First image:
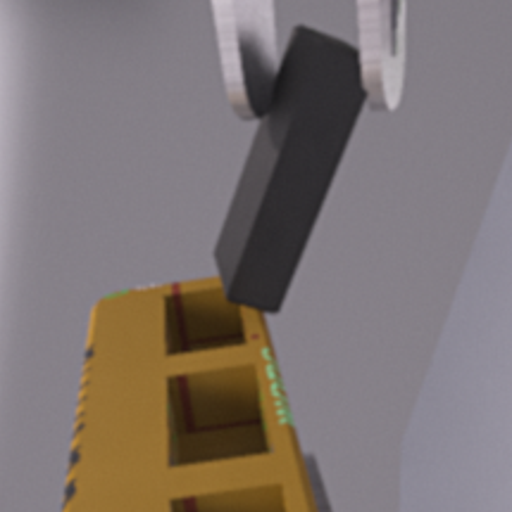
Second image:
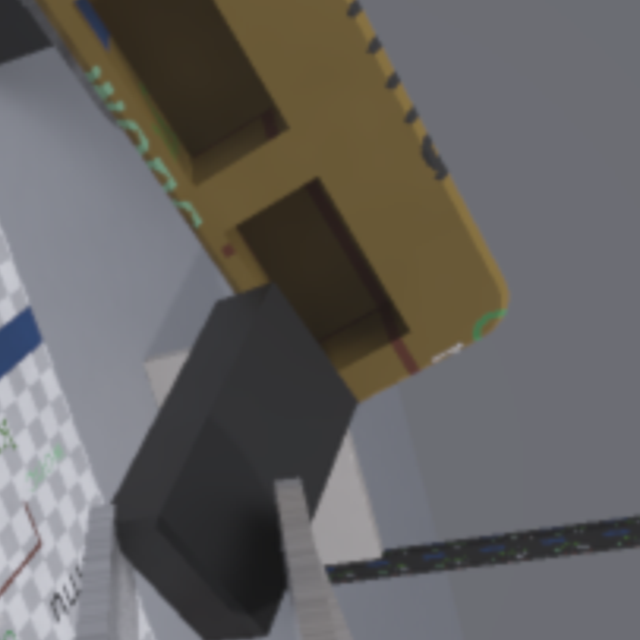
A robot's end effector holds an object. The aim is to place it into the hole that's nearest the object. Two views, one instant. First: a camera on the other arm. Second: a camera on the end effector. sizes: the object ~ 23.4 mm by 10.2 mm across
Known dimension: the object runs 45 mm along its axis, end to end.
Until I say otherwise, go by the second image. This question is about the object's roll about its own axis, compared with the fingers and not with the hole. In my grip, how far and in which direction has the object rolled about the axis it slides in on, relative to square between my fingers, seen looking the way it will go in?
29° counterclockwise
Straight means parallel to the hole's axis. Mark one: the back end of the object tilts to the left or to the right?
left
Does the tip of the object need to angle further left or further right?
Further left
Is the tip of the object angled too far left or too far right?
Too far right
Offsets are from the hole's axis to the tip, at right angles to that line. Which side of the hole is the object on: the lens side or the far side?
the far side
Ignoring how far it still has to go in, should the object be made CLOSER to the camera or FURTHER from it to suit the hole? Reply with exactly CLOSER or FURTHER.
CLOSER
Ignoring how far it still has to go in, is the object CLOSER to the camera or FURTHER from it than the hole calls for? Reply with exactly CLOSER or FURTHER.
FURTHER
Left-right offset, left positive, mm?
6.1 mm
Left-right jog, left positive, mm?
-6.1 mm
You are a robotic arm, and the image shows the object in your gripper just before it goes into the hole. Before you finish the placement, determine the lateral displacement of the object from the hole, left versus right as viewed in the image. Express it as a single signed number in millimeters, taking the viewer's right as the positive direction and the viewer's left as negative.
-6.1 mm
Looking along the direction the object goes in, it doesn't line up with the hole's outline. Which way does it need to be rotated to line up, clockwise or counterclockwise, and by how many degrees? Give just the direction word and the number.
clockwise 2
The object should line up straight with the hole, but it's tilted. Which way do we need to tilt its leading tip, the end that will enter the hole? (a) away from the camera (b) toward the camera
a
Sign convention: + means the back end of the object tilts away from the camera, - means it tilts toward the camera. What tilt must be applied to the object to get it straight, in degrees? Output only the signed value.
-9
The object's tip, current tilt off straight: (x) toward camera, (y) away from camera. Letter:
x
